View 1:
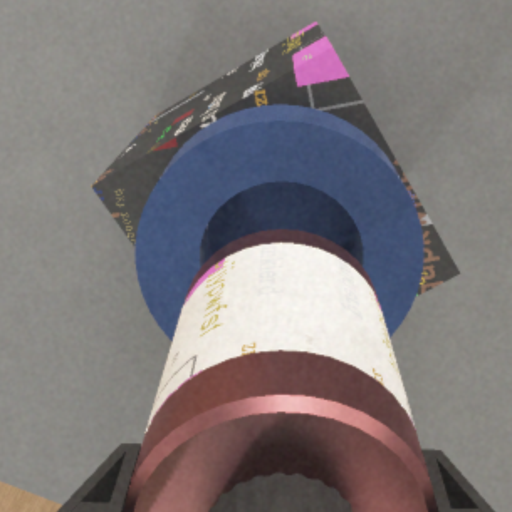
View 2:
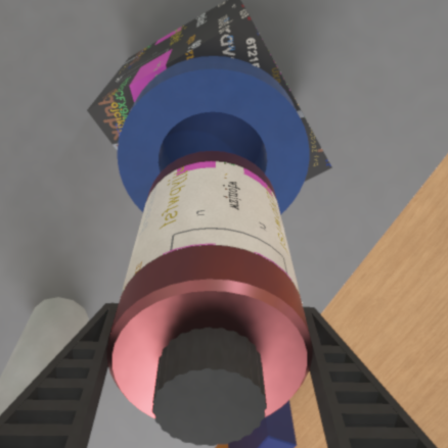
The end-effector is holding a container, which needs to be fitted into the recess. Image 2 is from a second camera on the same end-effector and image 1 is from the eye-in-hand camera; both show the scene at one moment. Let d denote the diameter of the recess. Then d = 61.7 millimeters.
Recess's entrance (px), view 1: (281, 259)
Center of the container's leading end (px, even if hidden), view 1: (281, 316)
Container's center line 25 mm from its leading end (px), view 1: (281, 365)
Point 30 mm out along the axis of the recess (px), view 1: (281, 299)
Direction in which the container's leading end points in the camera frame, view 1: [-0.03, -0.26, 0.97]
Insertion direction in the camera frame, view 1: [-0.03, -0.26, 0.97]
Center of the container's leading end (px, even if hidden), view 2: (212, 206)
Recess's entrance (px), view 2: (212, 162)
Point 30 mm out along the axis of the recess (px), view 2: (212, 191)
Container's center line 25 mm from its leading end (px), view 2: (211, 241)
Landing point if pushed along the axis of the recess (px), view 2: (212, 163)
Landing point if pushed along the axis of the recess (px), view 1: (282, 257)
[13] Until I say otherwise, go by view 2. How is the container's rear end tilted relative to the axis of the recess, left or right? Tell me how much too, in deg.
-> 0 deg
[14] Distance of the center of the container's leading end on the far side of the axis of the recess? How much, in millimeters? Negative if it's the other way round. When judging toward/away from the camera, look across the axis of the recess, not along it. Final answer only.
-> 0.5
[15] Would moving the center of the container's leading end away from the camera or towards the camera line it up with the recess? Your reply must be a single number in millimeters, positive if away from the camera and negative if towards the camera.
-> -0.5
